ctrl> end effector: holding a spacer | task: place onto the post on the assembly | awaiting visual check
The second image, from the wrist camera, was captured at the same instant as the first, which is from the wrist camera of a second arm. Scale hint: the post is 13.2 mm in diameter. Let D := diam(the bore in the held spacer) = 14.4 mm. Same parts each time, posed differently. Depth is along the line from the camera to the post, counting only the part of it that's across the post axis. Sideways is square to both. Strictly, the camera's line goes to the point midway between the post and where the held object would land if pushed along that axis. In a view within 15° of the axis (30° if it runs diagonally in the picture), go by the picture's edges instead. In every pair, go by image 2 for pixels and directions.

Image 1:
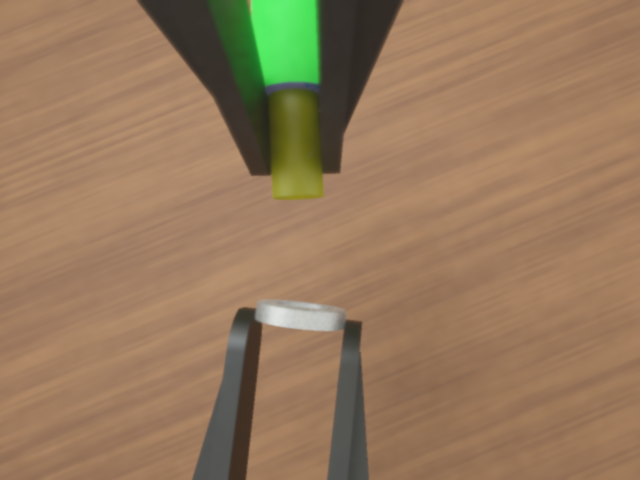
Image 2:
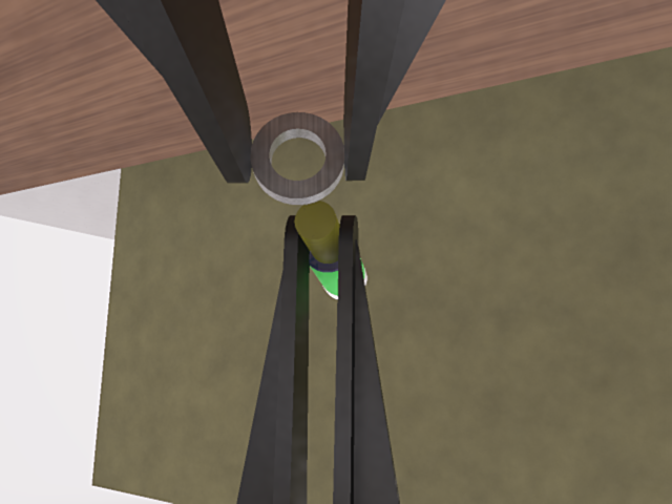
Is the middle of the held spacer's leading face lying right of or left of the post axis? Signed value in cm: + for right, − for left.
0.28
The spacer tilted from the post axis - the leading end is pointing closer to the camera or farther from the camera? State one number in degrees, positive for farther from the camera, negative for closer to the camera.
6.7
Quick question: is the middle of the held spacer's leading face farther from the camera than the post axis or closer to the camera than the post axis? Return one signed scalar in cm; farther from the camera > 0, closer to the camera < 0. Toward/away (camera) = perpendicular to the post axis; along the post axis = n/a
0.41
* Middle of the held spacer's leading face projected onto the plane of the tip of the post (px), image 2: [318, 205]
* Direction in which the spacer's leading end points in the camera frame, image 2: [-0.01, 0.26, 0.97]

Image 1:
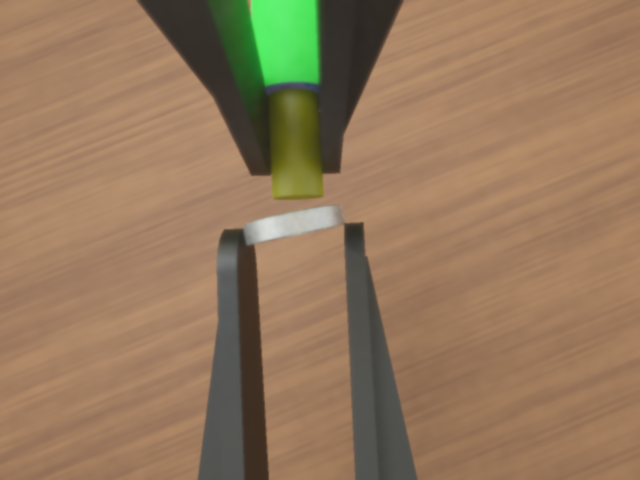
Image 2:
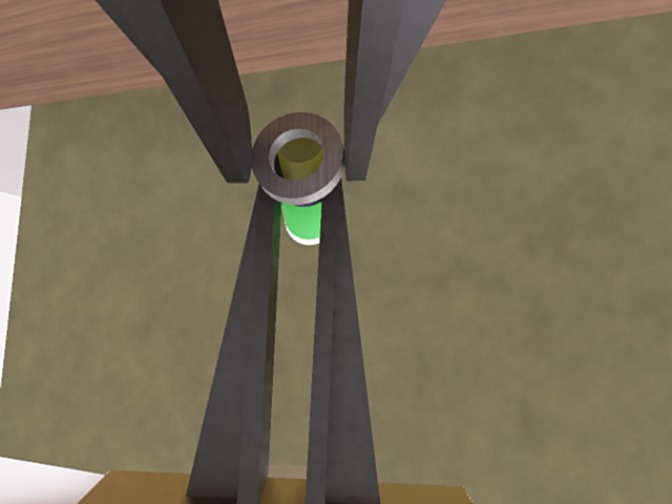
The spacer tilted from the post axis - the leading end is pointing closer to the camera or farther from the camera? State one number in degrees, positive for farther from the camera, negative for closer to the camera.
-2.0
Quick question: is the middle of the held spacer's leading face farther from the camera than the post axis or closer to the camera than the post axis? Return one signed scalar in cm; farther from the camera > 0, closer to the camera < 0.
-0.88
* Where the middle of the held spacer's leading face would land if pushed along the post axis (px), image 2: [301, 170]
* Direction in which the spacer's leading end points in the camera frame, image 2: [0.15, 0.27, 0.95]

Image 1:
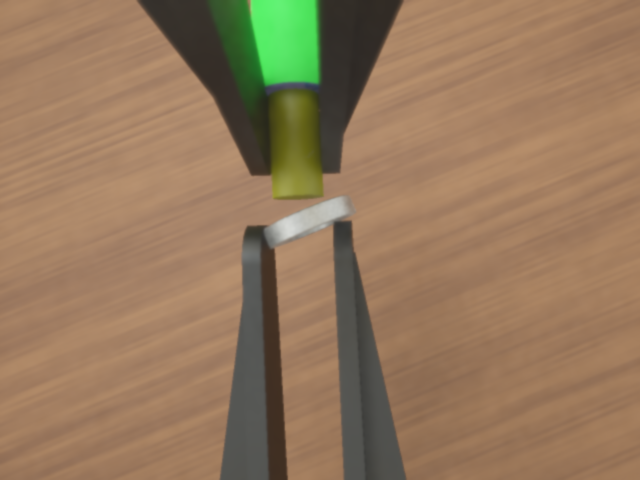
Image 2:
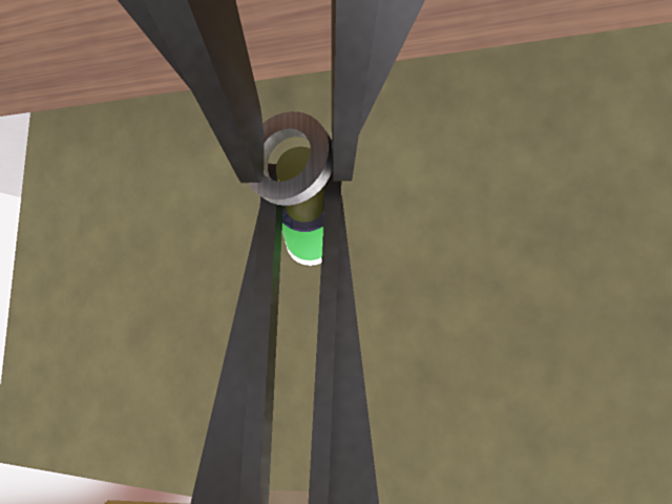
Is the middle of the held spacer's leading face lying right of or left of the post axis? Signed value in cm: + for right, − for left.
-0.19
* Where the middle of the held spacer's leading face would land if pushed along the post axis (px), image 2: [293, 168]
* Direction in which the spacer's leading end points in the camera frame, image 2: [0.33, 0.23, 0.91]

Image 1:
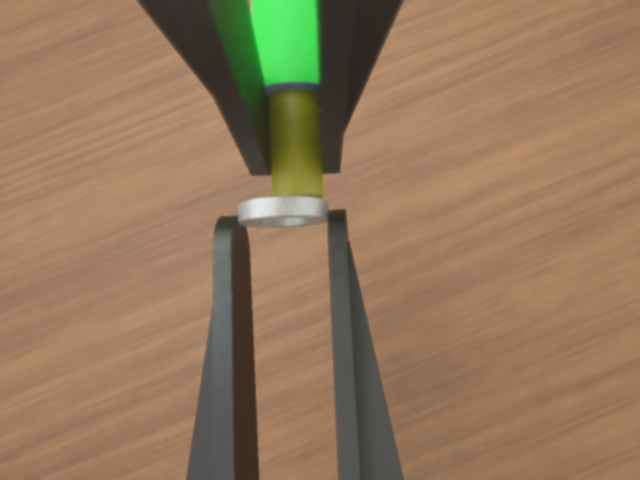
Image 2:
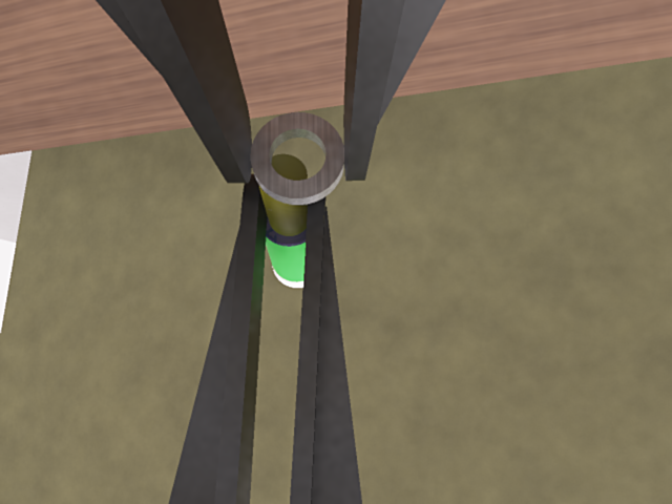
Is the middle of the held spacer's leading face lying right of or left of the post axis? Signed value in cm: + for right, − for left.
0.48
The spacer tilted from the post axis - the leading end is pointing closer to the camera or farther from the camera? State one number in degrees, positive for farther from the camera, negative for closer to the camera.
5.3
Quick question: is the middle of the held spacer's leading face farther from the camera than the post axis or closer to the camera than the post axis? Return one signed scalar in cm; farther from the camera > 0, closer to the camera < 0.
0.26
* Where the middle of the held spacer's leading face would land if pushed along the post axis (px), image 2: [299, 164]
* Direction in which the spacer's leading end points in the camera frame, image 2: [-0.01, 0.26, 0.97]

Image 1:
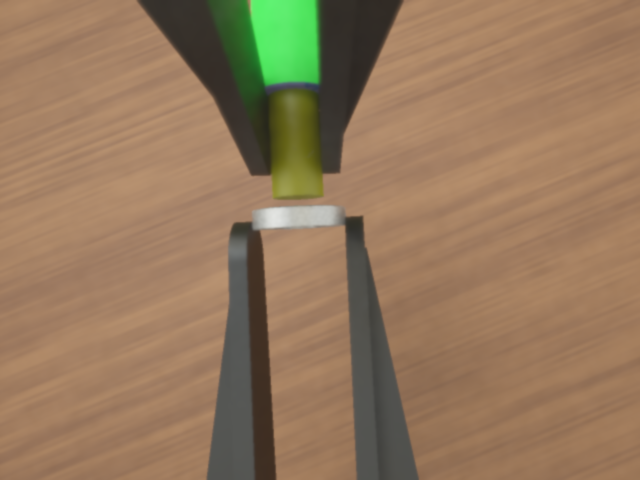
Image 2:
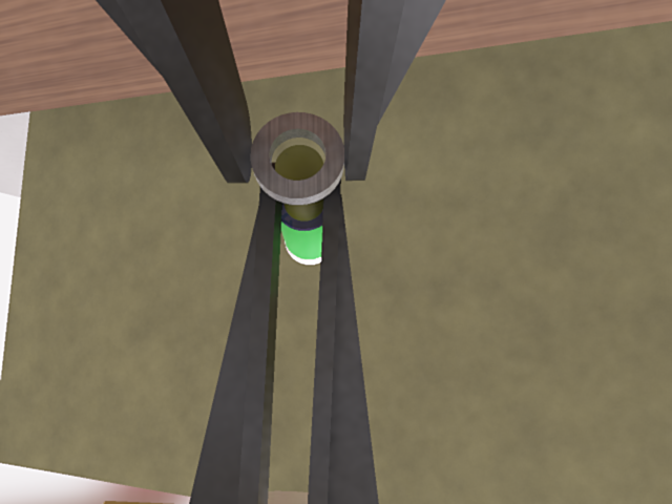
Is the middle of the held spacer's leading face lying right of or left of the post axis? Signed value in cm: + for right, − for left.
0.00
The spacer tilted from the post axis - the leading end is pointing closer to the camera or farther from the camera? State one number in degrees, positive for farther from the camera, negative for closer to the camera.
0.0
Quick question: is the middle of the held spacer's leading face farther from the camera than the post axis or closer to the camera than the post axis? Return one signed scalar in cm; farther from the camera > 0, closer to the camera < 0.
0.00
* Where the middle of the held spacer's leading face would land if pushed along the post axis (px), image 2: [299, 167]
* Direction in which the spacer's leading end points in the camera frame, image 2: [-0.01, 0.26, 0.97]

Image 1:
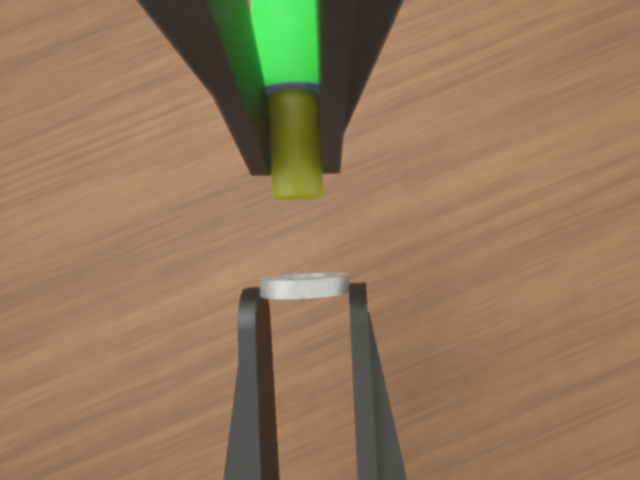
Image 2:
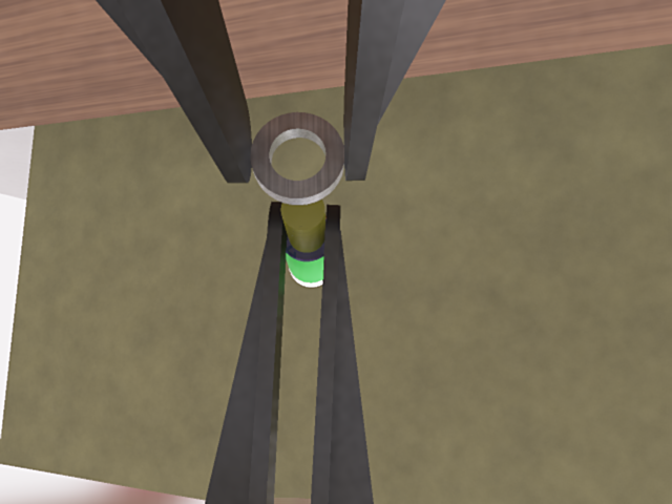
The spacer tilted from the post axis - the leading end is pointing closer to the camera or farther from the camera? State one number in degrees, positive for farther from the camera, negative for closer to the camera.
0.0
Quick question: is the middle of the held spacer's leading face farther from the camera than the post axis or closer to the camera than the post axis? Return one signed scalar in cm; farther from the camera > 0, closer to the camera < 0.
0.56
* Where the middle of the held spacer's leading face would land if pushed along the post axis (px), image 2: [302, 191]
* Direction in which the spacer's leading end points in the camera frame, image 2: [-0.01, 0.26, 0.97]
